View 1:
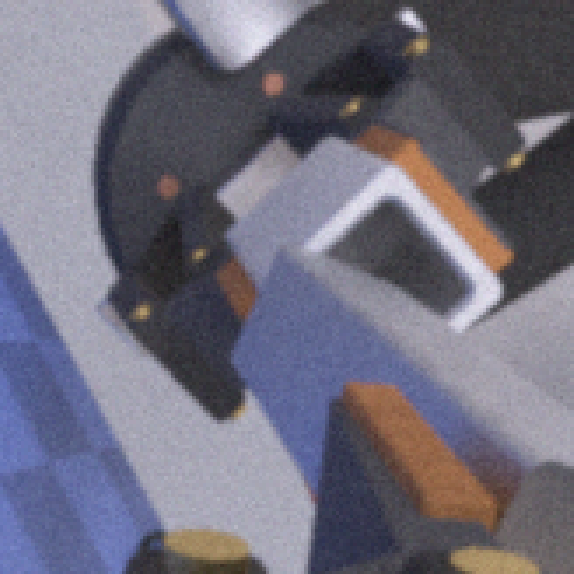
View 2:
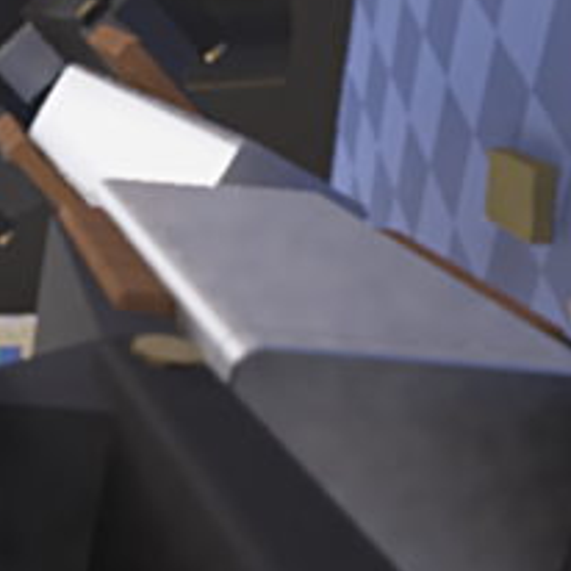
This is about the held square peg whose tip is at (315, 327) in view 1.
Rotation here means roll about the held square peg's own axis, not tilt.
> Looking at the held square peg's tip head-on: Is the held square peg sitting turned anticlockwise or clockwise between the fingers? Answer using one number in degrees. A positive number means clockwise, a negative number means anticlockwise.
-18

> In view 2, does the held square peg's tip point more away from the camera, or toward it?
Toward
